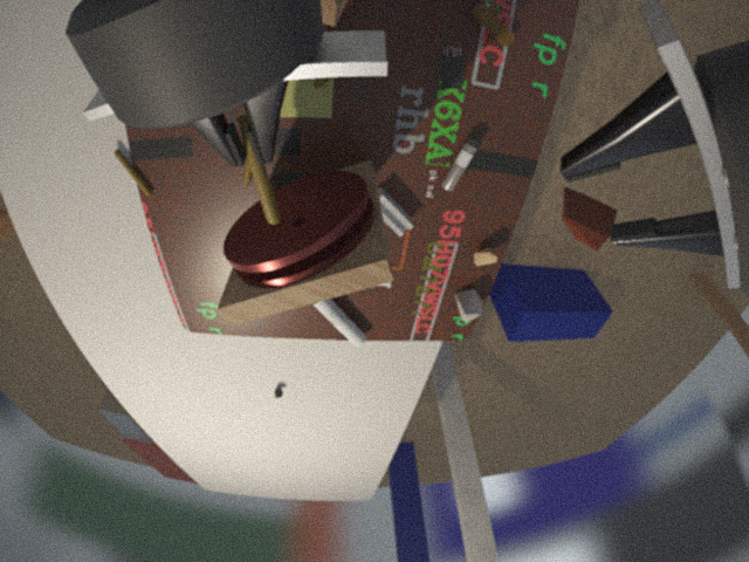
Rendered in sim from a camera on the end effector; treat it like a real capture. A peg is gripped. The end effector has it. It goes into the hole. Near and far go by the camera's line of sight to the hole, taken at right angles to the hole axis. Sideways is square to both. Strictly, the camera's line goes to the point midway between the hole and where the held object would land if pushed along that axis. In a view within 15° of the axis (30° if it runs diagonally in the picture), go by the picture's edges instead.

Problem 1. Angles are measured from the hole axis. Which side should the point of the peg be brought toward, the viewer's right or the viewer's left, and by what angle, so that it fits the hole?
The viewer's right, 10°
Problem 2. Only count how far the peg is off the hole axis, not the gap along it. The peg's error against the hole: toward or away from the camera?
Toward
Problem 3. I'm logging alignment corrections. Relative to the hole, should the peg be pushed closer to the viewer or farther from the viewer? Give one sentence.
It should be pushed farther from the viewer.
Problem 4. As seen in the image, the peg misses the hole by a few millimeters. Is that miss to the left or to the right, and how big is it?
To the left, 11 mm
